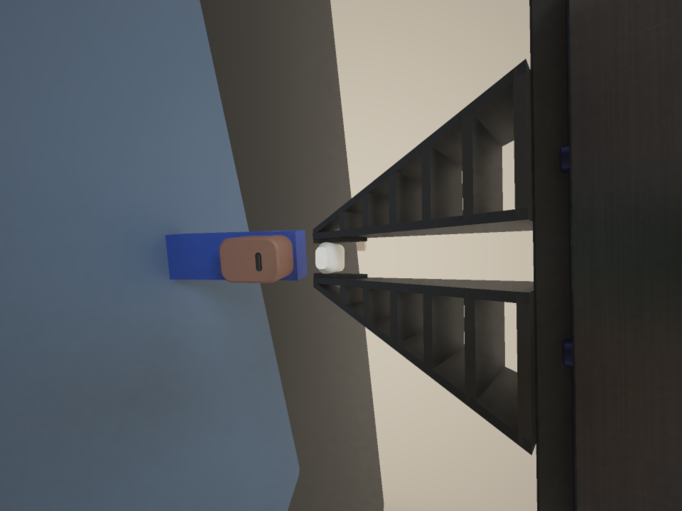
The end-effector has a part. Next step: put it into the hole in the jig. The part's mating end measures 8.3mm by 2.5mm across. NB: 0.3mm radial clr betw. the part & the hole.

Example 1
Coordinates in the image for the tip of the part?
(341,257)

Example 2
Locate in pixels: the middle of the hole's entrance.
(258,262)

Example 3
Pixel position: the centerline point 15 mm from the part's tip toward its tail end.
(332,258)

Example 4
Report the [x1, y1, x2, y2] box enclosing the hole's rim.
[255, 252, 262, 271]

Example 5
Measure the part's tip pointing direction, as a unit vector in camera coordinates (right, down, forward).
[0.22, 0.01, 0.98]

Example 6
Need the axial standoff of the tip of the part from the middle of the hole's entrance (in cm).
0.82

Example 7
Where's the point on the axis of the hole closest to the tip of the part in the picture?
(249,264)

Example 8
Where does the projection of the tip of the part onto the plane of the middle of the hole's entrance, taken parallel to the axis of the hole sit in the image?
(345,255)

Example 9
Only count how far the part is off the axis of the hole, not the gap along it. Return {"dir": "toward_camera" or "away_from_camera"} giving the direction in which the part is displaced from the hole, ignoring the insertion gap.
{"dir": "toward_camera"}

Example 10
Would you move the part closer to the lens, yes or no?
No

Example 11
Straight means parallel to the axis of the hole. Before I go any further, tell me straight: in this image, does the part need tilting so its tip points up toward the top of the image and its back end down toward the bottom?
Yes

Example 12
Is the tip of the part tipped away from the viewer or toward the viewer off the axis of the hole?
away
